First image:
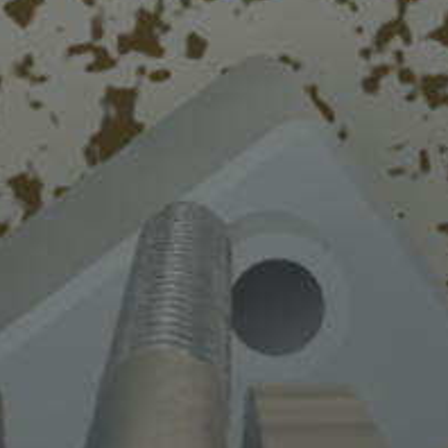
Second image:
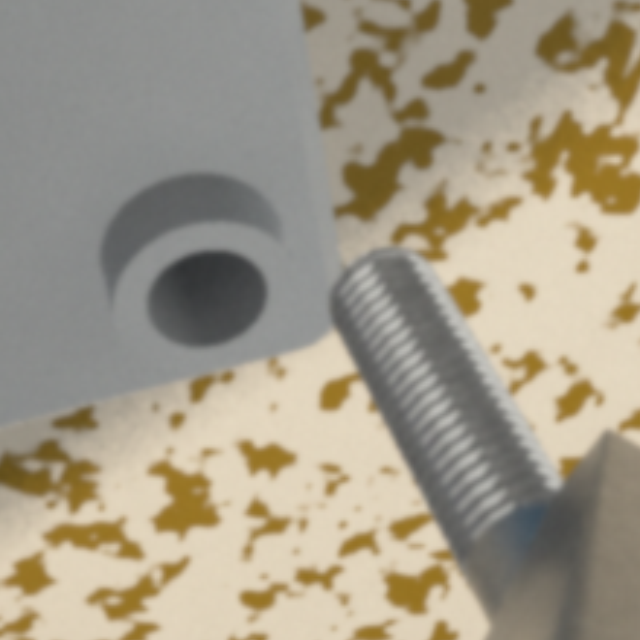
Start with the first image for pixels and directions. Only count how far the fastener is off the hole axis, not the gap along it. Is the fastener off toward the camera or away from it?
toward

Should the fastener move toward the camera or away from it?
away

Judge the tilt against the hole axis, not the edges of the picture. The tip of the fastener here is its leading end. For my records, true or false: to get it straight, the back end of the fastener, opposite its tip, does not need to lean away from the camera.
False

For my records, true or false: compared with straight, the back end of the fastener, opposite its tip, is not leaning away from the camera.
True

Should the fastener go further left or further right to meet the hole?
right

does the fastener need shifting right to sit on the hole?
yes

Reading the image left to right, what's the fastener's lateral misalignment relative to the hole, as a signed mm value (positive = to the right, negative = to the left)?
-8.0 mm

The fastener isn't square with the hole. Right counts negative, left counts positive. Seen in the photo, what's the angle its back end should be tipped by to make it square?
-5°

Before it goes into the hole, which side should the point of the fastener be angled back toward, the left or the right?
It should be angled back toward the left.

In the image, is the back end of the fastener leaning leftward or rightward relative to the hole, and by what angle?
Leftward, 5°
